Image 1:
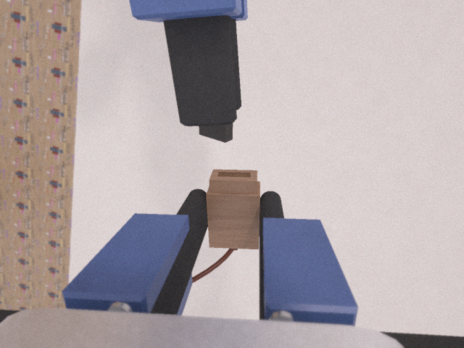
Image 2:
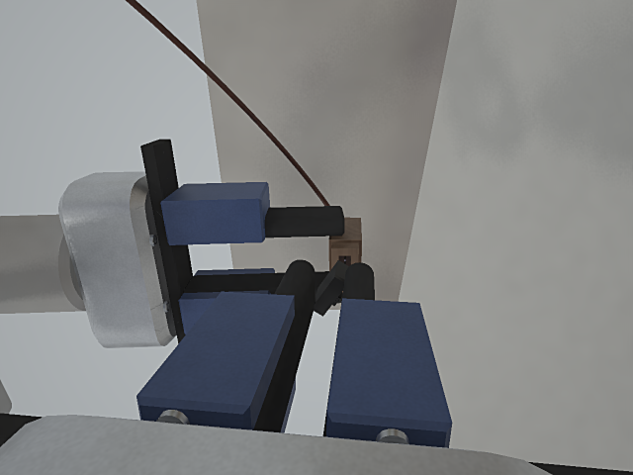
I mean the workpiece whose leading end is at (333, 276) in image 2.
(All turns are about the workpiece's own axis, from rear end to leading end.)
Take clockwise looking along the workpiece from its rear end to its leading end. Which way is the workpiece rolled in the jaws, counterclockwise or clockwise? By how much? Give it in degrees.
clockwise, 31.5°

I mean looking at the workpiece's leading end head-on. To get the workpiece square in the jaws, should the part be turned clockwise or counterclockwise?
clockwise

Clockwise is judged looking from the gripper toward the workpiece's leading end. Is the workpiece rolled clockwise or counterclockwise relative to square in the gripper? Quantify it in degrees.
clockwise, 31.5°

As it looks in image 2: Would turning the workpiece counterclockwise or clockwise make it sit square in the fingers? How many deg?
counterclockwise, 31.5°
